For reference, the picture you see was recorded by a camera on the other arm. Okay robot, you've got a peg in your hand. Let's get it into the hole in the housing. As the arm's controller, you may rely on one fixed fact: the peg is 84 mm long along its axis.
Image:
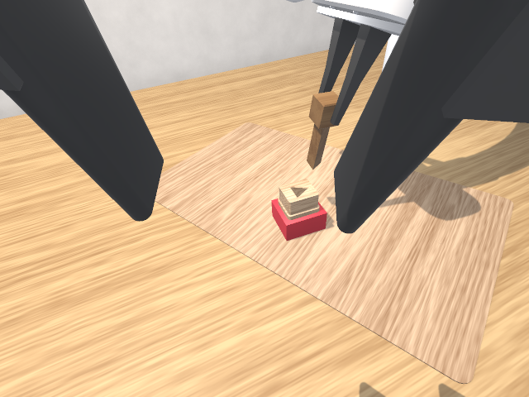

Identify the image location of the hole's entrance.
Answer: (298, 190)
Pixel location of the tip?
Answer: (313, 165)
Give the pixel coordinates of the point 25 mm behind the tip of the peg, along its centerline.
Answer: (317, 147)
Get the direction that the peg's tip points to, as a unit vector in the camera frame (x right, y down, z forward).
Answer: [-0.05, 0.65, 0.76]
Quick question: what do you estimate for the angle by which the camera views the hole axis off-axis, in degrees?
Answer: 51
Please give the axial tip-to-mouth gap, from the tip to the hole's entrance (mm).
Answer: 12.3
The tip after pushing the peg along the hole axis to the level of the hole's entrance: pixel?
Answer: (312, 173)
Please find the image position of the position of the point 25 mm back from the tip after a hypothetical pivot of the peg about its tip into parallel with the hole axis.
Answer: (314, 146)
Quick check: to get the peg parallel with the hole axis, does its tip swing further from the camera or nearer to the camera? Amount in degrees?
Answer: 7° nearer
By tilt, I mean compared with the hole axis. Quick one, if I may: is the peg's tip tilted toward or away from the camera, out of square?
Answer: Away
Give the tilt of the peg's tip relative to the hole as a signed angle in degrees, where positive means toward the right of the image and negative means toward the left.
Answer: -8°
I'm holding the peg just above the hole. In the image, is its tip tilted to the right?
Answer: No
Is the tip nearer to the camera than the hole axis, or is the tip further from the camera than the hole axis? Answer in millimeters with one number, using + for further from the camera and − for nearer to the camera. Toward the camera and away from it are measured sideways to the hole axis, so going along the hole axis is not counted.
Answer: 32.2
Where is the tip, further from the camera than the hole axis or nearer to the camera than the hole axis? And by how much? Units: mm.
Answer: 32.2 mm further
